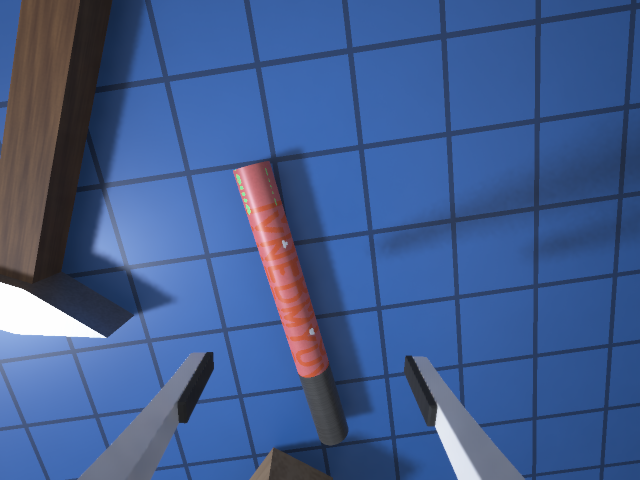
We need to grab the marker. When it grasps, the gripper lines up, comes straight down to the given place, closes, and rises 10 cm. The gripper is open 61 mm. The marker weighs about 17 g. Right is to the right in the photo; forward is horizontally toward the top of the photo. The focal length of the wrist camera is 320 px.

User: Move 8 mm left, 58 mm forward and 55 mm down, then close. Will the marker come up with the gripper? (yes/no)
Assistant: yes
